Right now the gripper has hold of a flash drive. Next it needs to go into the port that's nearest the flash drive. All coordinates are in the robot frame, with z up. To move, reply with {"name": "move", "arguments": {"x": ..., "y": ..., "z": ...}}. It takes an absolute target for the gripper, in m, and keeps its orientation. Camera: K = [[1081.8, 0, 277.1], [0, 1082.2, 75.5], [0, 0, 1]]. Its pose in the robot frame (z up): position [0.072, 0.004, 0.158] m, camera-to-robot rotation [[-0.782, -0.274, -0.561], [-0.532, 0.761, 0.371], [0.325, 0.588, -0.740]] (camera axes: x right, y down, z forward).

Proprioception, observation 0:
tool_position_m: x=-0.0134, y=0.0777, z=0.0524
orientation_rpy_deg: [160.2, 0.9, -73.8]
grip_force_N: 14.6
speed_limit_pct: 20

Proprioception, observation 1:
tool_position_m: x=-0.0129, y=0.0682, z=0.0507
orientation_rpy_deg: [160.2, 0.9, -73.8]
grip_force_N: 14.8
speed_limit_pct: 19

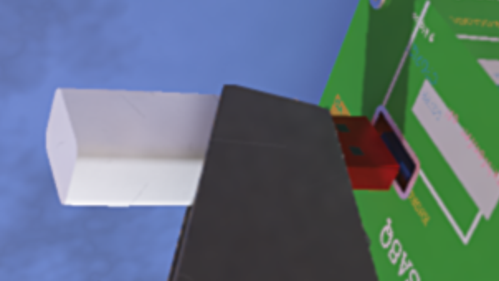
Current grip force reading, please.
14.8 N
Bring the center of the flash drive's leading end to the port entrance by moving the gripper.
{"name": "move", "arguments": {"x": -0.0124, "y": 0.0659, "z": 0.0533}}
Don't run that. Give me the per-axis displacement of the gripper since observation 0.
x=0.0005, y=-0.0095, z=-0.0017
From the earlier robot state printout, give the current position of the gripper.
x=-0.0129, y=0.0682, z=0.0507
